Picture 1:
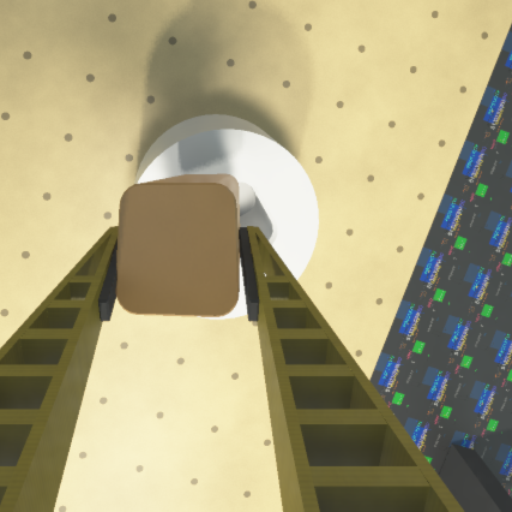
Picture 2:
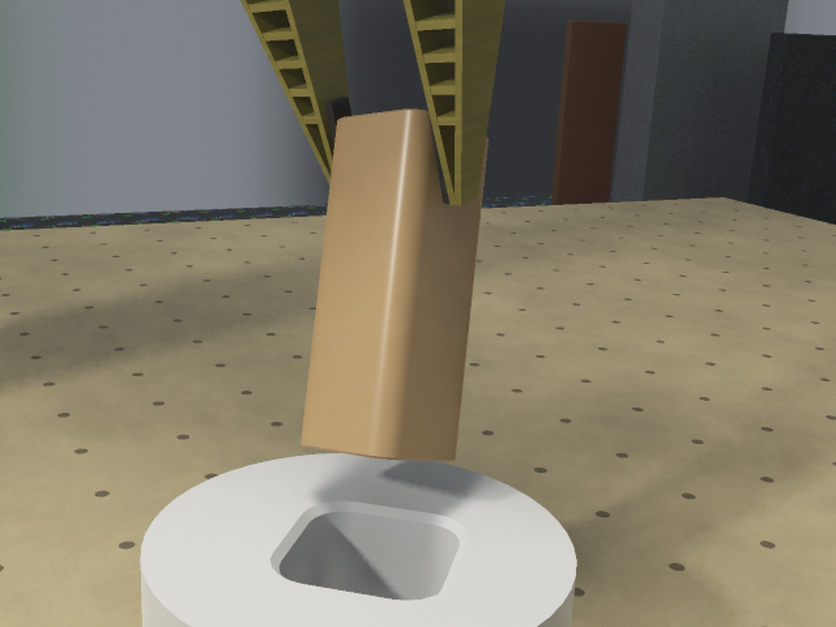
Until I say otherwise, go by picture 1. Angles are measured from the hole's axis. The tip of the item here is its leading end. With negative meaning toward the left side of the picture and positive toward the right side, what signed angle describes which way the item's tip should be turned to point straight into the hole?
-6°

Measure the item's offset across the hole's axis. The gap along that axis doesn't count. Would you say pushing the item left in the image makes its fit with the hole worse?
Yes

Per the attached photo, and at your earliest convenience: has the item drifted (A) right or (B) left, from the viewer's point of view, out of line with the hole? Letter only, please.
B

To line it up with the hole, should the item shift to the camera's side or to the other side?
the other side

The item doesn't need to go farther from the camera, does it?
Yes, it does.

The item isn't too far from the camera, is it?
No, it isn't.

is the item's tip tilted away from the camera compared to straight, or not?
yes

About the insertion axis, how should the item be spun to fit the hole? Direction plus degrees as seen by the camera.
CCW 28°

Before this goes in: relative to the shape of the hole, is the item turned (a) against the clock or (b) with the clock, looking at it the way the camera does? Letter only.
b

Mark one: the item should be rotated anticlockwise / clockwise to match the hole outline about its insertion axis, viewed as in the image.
anticlockwise
